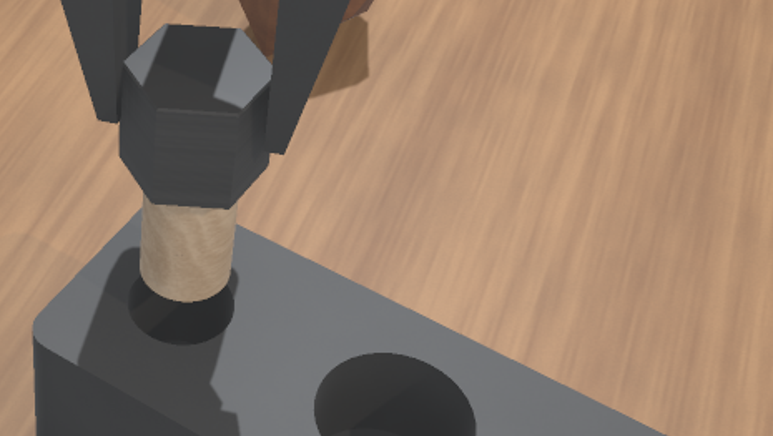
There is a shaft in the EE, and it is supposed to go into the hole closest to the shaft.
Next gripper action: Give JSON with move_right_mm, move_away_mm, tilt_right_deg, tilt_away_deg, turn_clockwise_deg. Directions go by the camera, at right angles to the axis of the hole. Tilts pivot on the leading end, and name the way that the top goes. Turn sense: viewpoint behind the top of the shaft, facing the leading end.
{"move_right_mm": -0.3, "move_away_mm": -1.5, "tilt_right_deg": 0, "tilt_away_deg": 0, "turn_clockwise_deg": 0}
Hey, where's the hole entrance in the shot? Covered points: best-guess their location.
[180, 303]
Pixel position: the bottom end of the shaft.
[184, 273]
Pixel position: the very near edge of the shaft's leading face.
[182, 300]
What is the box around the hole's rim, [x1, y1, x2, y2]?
[127, 263, 234, 345]
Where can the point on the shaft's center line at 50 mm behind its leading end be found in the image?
[196, 114]
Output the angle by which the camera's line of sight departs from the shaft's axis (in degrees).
42.2°
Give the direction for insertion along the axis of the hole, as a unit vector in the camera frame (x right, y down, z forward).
[-0.02, 0.73, 0.68]
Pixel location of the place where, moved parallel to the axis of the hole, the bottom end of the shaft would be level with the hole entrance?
[182, 298]
